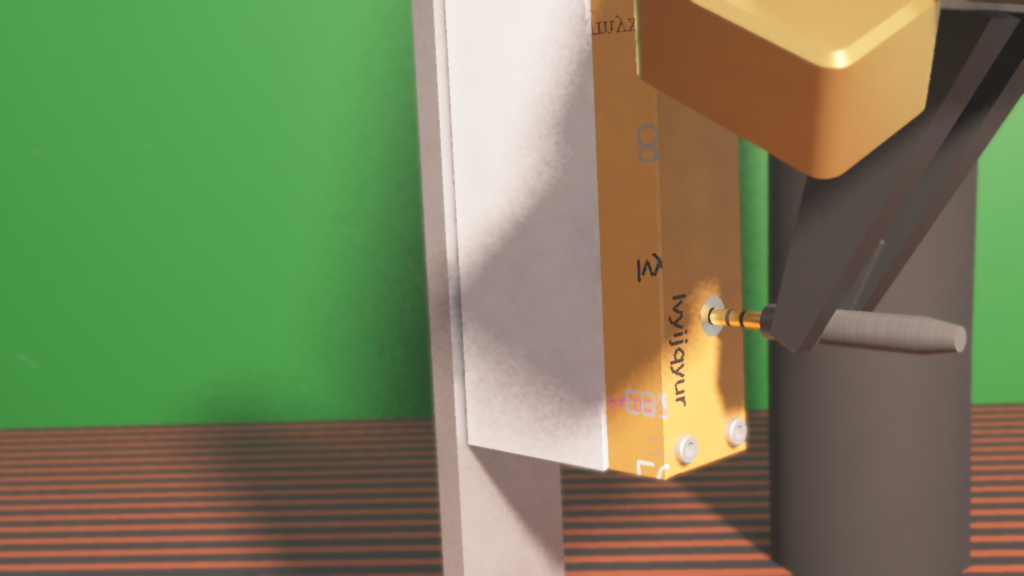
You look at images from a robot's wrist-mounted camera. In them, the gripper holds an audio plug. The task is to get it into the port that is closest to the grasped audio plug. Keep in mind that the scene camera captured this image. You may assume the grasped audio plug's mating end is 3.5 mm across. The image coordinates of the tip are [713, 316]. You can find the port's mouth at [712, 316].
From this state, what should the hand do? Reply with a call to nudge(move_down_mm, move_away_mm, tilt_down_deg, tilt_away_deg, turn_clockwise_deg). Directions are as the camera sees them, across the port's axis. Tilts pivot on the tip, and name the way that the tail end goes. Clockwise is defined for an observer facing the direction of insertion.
nudge(0.0, 0.0, 0, 0, 0)
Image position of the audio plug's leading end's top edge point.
[713, 310]
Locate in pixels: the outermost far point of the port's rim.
[717, 316]
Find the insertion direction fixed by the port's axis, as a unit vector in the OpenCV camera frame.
[-0.72, -0.06, 0.69]
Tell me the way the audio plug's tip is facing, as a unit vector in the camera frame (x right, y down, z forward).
[-0.72, -0.06, 0.69]
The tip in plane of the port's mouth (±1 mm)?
Yes
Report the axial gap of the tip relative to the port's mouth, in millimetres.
0.2
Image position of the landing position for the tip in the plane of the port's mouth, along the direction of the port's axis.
[712, 316]
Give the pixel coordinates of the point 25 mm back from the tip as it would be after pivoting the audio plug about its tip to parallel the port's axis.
[816, 325]
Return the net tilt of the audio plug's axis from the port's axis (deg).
0
